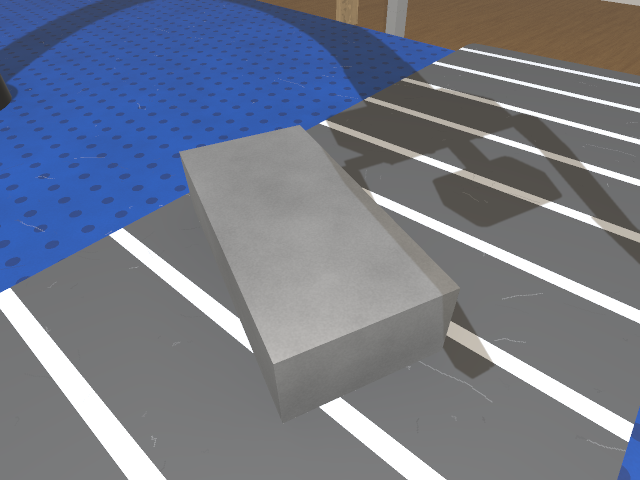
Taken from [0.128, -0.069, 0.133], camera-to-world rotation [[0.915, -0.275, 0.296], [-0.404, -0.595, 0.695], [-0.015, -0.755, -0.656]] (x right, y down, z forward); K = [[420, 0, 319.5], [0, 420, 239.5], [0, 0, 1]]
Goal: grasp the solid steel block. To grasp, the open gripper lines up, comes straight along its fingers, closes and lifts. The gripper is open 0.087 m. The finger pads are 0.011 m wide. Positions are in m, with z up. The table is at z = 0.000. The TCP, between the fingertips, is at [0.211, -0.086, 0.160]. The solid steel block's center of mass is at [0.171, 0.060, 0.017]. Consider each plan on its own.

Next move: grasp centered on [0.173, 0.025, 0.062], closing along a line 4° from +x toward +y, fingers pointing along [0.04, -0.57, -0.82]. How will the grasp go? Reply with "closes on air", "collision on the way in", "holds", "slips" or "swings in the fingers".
closes on air

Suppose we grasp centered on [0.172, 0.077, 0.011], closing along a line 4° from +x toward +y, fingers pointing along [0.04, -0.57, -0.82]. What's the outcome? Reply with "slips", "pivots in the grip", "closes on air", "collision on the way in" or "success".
pivots in the grip
